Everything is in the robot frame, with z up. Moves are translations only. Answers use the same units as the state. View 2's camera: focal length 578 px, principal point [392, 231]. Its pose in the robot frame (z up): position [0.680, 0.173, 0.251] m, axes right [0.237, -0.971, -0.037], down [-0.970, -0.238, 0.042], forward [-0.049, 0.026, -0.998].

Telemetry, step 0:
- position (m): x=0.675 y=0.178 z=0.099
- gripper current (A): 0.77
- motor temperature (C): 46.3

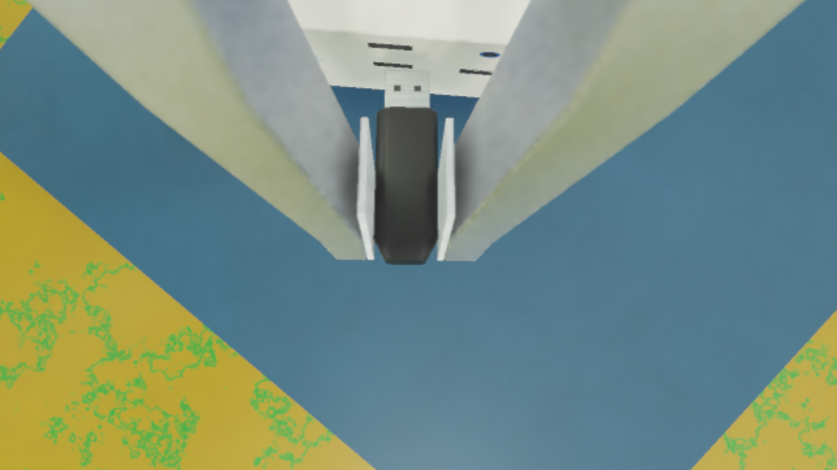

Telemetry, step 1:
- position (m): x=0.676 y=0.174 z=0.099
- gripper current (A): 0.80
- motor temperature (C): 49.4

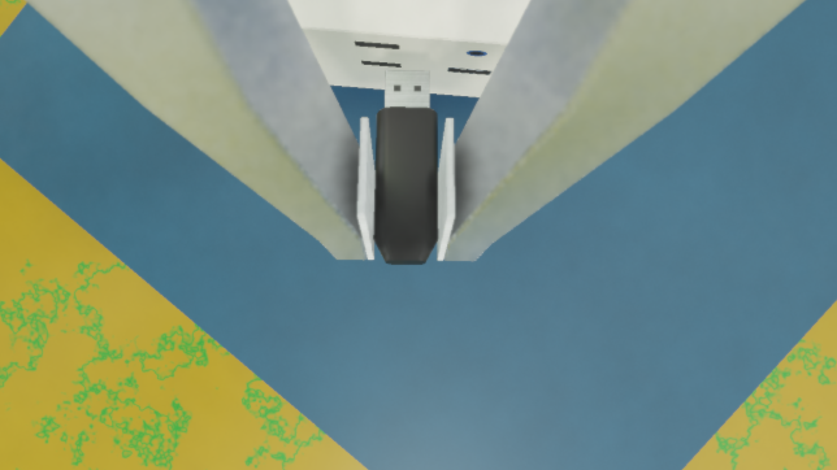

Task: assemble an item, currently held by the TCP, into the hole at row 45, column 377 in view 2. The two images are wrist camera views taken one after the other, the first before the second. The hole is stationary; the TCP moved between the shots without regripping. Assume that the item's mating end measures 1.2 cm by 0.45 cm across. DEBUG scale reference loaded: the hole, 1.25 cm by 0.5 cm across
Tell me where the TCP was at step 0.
x=0.675 y=0.178 z=0.099
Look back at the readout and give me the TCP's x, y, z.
x=0.676 y=0.174 z=0.099
